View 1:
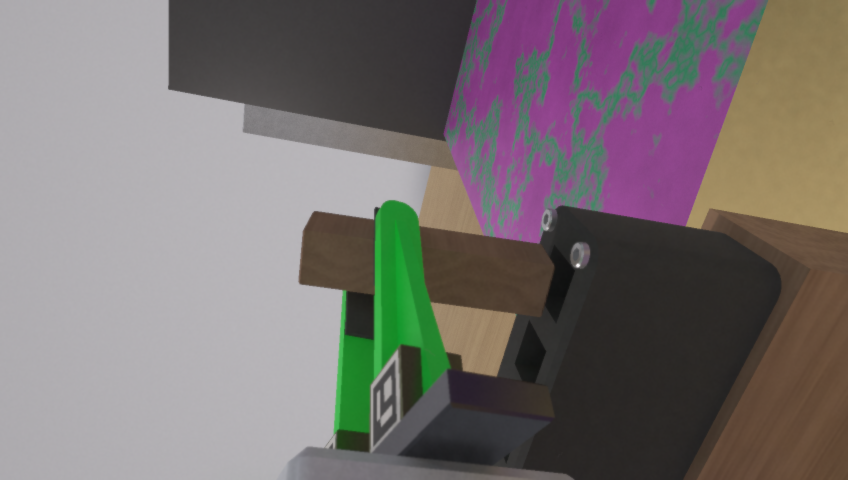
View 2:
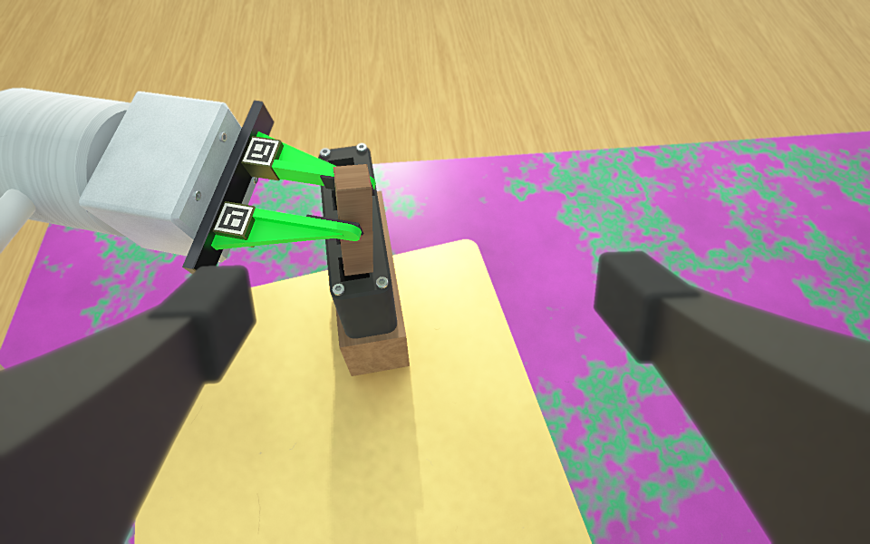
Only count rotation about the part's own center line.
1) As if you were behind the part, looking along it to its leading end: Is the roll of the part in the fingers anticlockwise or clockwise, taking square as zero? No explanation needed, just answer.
Anticlockwise
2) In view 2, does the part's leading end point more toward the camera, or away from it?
Away
